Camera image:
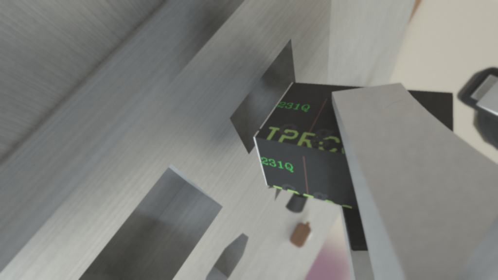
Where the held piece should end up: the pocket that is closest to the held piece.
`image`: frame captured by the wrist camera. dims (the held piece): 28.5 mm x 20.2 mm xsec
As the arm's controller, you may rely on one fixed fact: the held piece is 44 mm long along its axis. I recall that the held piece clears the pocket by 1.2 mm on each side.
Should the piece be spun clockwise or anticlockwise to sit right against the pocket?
anticlockwise
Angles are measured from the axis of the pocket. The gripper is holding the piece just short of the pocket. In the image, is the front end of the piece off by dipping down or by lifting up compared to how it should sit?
down
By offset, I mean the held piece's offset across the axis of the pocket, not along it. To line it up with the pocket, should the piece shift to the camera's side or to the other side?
the camera's side
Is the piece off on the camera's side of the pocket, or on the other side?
the other side
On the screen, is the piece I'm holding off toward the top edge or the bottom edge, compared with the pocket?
bottom
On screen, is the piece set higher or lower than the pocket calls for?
lower
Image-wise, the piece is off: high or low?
Low
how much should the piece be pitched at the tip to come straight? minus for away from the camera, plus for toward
+2°
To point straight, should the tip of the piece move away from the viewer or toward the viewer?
toward
